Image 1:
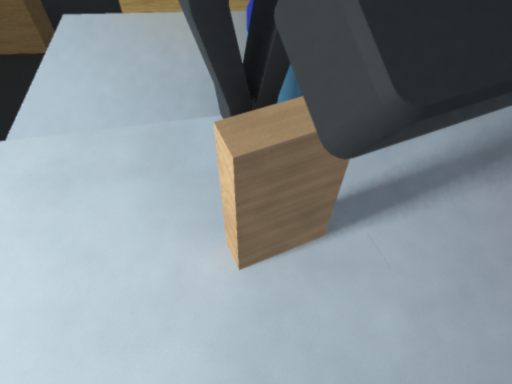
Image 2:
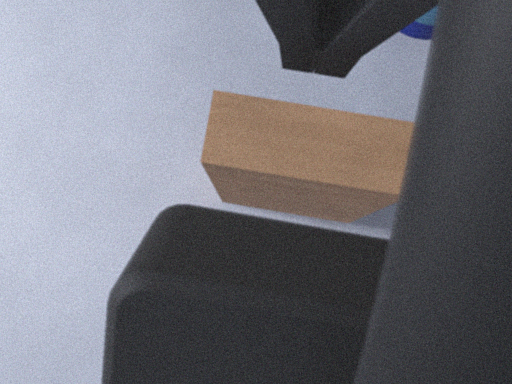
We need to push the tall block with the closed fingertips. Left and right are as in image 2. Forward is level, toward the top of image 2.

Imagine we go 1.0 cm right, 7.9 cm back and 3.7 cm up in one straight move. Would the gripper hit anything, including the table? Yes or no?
Yes
